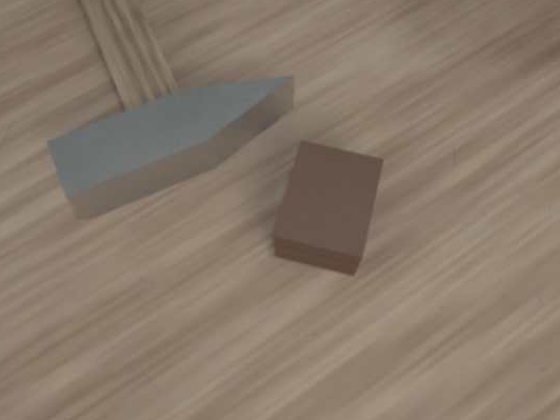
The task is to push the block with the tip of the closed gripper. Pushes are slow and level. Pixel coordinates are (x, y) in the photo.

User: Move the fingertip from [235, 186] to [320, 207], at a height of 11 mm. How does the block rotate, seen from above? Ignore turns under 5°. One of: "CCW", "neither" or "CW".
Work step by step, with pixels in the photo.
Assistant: In the photo, it goes mostly right.
The center of mass is at [327, 209].
The push's line passes through the center of mass.
Pushing right, through the center of mass, slides it with almost no turn.
Answer: neither
